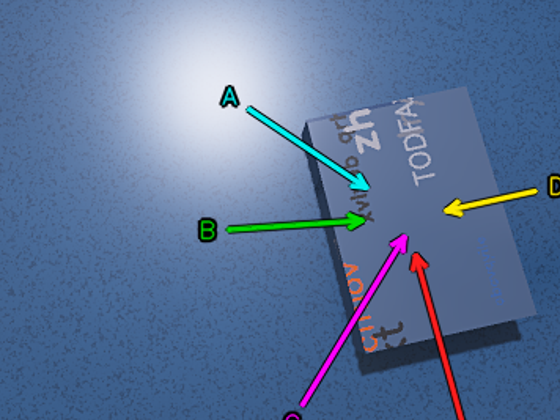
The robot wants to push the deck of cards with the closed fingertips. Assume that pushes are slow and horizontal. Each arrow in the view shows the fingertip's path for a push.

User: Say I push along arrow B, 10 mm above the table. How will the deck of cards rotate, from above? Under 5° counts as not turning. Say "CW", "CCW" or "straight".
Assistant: straight
